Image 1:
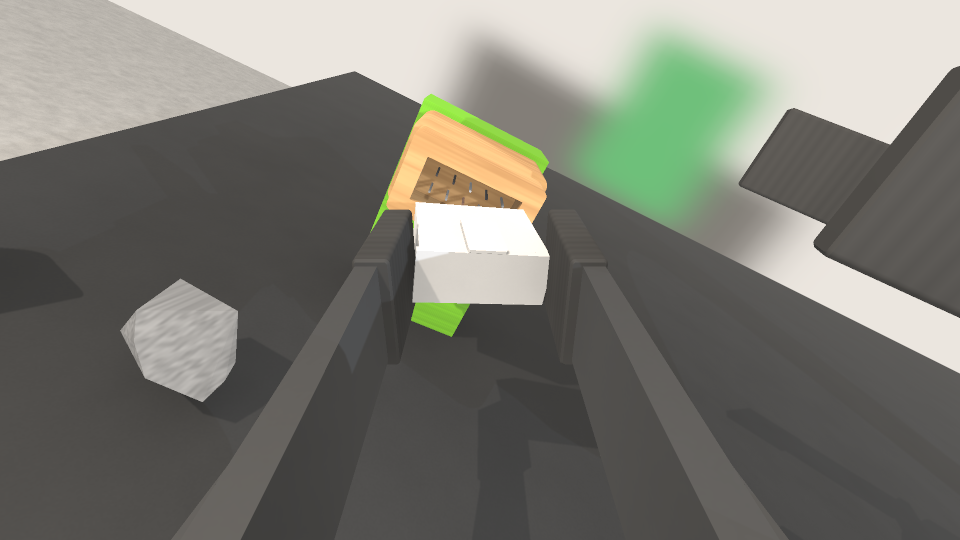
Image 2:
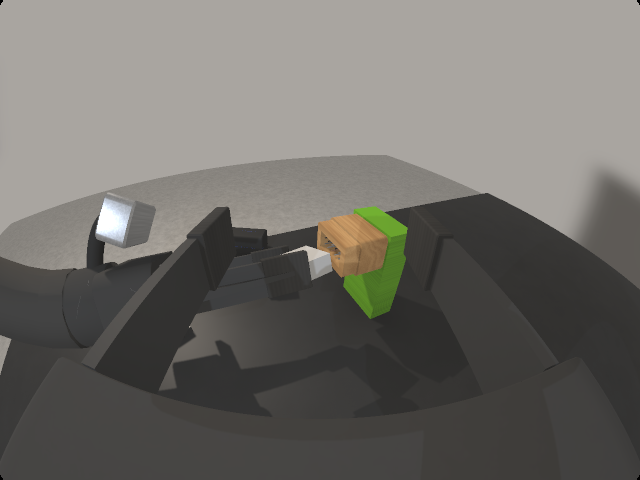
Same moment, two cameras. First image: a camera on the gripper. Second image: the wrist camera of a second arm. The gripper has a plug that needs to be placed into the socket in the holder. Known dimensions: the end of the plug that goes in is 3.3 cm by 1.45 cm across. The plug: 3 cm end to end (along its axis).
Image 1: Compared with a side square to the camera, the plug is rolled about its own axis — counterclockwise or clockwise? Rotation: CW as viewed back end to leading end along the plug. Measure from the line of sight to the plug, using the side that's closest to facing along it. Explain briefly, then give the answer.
Across its leading end, its midline runs from (413,223) to (518,230)
Square to the camera, that would run from (416,242) to (518,211)
So it's rolled about 23° clockwise
=> clockwise
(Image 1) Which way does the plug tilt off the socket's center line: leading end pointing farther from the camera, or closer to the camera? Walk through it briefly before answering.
Leading end at (467,227)
20 mm back along its center line: (477,259)
If it were straight, that would be at (465,253)
The difference has a component of 6.0 px farther from the camera
At about 3.38 px/mm, that's 6.0 / 3.38 = 1.8 mm
Its back end leans asin(1.8 / 20) = 5° that way, so its leading end points closer to the camera
=> closer
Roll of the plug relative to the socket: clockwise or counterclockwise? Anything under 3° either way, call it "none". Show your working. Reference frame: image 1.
Across its leading end, its midline runs from (413,223) to (518,230)
Matched to the socket, that would run from (417,208) to (513,244)
So it's rolled about 18° counterclockwise
=> counterclockwise
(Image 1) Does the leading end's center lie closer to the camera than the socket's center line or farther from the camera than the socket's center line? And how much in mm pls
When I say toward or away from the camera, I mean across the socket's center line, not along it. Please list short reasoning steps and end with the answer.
Image 1: leading end at (467,227), socket at (466,200)
Image 2: leading end at (318,257), socket at (329,248)
Let g be the gap along the axis, d the offset away from image 1's camera, and s the offset to the right in image 1
s ≈ 1.1 mm
In image 1 it looks 8.0 mm out along the axis: 0.3 g + 0.96 d - 0.01 s = 8.0
In image 2 it looks 9.9 mm out along the axis: 0.91 g + 0.11 d - 0.41 s = 9.9
Solving: g = 10.8 mm, d = 5.0 mm
=> farther, 5.0 mm
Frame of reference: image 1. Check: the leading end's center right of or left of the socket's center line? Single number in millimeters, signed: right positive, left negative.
1.1
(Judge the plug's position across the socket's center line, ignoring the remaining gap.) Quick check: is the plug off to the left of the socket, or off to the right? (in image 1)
It's off to the right.
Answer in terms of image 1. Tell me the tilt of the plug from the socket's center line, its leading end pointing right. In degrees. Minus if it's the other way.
-10
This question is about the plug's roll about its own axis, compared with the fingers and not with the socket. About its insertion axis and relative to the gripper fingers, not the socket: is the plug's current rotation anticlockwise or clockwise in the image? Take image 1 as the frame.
clockwise
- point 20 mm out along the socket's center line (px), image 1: (464,221)
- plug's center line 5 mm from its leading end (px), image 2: (313,259)
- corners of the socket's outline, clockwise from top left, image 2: (321,230), (340,251), (338,267), (320,246)
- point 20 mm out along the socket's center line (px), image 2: (307,253)
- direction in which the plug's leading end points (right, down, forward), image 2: [0.80, -0.29, 0.52]
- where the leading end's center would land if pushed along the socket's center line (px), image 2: (330,254)
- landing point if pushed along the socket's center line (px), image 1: (468,215)
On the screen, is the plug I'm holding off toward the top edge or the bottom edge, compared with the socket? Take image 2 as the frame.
bottom
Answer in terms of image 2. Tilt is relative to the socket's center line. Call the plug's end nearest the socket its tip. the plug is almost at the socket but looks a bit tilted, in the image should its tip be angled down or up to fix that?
its tip should be angled down.
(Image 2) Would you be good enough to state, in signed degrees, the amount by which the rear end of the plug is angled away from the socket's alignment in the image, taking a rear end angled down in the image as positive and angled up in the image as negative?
+8°
